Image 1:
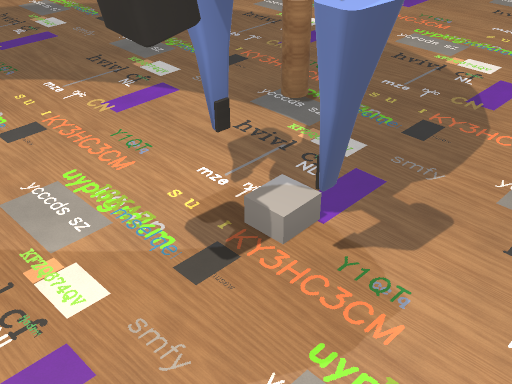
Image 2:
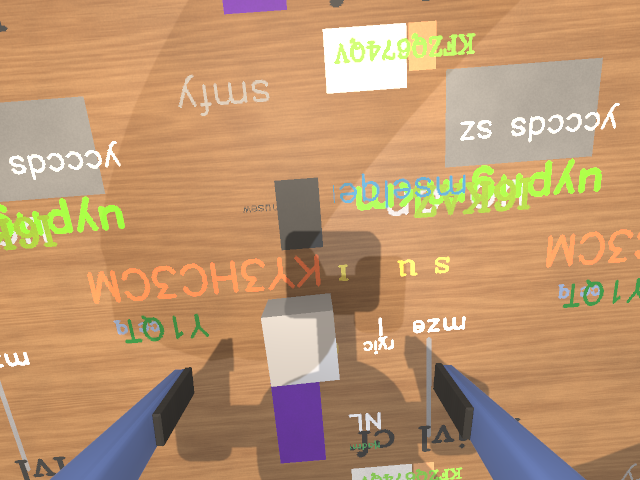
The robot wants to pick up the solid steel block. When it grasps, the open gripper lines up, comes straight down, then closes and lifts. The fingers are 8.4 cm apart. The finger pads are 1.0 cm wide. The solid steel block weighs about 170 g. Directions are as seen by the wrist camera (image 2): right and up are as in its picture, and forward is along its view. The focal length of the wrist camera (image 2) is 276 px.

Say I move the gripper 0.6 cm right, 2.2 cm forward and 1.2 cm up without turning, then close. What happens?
The fingers miss it, and close on air.
